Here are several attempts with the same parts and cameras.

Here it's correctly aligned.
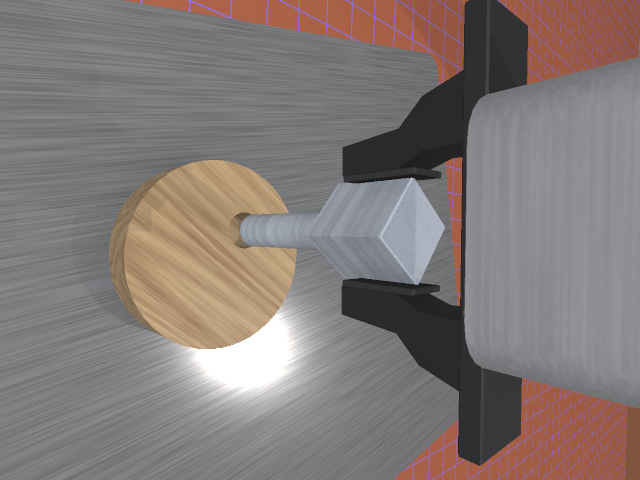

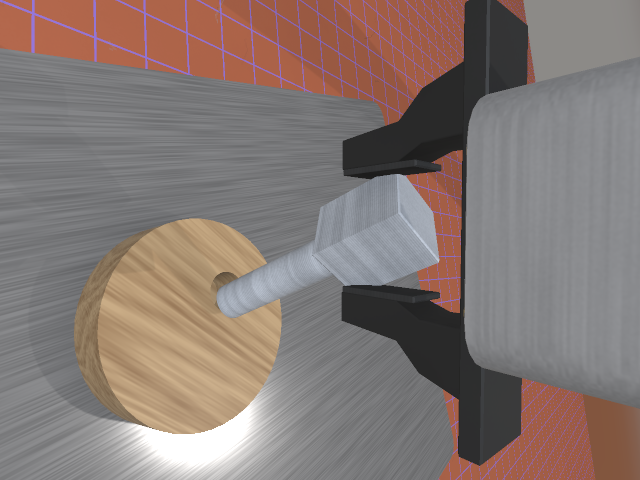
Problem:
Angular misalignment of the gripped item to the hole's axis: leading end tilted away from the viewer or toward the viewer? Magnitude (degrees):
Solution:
toward, 6.2°
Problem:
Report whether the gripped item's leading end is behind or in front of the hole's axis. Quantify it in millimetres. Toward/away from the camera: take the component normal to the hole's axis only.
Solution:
in front, 2.4 mm
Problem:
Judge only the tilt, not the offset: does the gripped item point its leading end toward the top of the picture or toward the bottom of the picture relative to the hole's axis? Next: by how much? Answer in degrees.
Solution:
down, 15.3°
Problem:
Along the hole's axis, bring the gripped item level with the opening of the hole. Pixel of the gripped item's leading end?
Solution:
(222, 303)

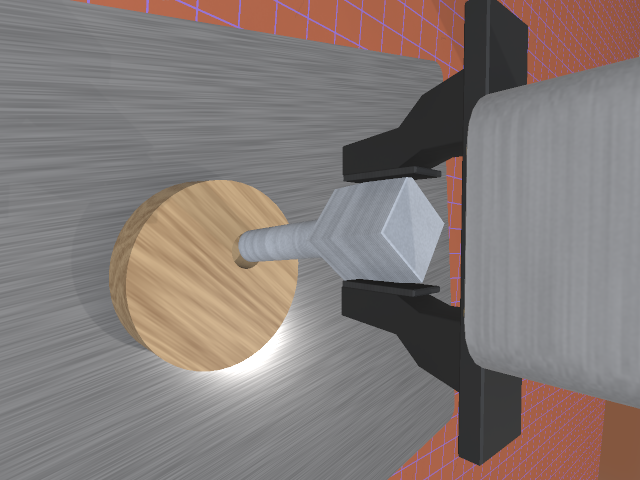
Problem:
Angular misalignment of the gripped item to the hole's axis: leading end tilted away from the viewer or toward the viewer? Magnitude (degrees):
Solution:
away, 1.9°
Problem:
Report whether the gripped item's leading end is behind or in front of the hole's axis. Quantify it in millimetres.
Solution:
in front, 0.7 mm
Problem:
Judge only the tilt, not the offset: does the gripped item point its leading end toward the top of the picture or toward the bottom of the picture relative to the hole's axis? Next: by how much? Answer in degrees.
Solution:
down, 8.3°
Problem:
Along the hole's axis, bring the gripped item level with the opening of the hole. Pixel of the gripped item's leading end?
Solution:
(247, 246)

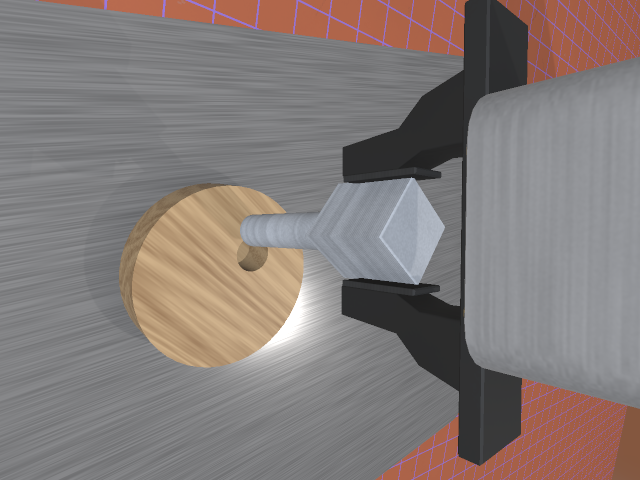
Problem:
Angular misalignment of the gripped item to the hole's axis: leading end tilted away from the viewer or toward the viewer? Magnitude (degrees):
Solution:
toward, 0.5°
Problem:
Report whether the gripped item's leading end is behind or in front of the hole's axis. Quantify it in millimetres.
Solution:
in front, 6.4 mm
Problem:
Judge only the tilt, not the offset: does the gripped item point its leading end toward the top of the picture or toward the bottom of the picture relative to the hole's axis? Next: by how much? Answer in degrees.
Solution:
down, 8.4°
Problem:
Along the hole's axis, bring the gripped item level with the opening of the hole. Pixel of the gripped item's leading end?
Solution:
(248, 229)

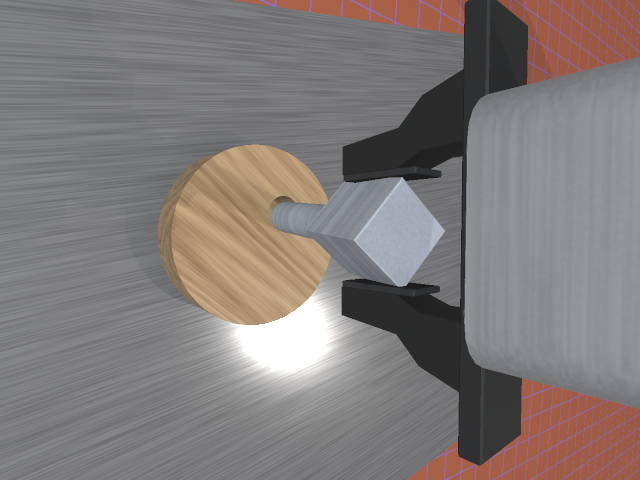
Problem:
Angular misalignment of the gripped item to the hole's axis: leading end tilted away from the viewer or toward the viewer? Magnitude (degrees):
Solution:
away, 8.5°
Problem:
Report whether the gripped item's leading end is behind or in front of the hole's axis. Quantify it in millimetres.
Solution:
in front, 1.2 mm
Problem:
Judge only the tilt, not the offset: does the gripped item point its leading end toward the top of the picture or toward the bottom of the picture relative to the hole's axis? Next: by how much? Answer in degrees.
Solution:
up, 2.9°
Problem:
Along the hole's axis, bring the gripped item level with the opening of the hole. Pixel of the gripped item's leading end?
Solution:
(281, 216)
